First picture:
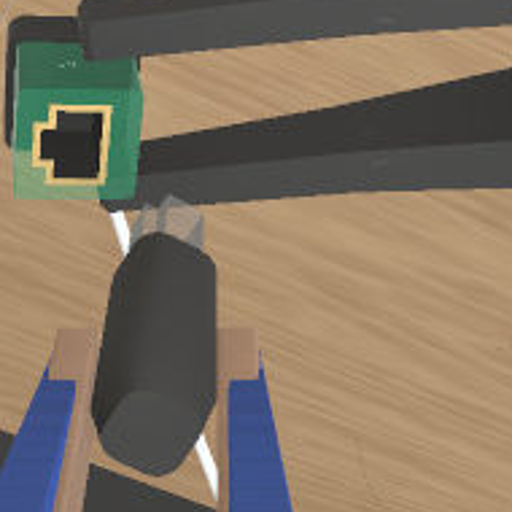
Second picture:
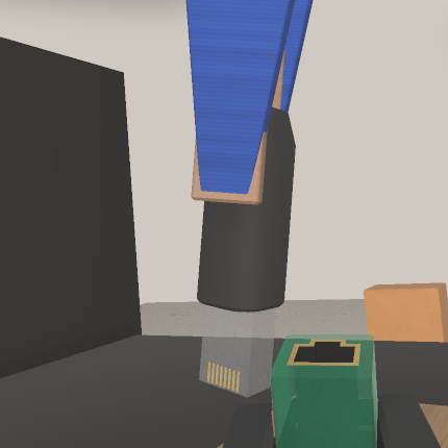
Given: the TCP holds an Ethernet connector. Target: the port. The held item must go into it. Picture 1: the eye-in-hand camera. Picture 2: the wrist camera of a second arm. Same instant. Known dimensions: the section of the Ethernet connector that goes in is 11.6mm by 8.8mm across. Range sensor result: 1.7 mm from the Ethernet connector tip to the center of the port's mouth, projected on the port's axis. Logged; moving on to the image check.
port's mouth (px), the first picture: [78, 145]
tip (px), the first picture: [168, 229]
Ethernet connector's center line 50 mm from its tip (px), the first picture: [151, 429]
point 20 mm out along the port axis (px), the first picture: [86, 219]
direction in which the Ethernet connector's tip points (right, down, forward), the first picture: [0.00, -0.31, 0.95]
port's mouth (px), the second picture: [324, 354]
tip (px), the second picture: [234, 384]
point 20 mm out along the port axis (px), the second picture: [318, 261]
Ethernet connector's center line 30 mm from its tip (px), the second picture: [246, 221]
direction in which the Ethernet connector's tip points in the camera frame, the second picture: [-0.07, 1.00, -0.03]
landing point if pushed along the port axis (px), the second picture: [235, 393]
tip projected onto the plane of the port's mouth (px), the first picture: [166, 223]
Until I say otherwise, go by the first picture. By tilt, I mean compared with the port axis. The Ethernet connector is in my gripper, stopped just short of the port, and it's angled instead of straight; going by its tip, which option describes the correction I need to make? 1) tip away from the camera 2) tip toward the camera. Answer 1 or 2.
2
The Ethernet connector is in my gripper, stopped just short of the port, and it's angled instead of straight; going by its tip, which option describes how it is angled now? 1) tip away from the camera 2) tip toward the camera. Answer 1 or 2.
1
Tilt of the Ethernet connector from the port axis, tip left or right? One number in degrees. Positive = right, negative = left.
9
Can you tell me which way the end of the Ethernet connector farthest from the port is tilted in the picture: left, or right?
Left
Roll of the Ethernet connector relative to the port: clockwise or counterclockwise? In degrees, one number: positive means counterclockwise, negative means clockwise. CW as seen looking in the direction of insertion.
-25
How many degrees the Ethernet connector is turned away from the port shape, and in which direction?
25° clockwise
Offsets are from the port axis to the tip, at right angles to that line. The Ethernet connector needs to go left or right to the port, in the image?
Left
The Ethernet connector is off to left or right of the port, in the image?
Right
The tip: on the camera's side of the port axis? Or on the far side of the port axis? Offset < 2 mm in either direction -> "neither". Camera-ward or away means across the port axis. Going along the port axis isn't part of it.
far side
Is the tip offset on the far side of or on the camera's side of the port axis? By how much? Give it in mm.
far side, 17.9 mm
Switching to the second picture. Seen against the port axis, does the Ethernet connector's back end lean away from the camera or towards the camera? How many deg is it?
away, 9°
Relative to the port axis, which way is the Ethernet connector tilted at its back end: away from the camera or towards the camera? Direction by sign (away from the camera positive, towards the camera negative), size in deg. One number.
9
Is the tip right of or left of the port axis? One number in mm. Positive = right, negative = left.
-18.1
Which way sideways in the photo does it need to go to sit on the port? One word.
right
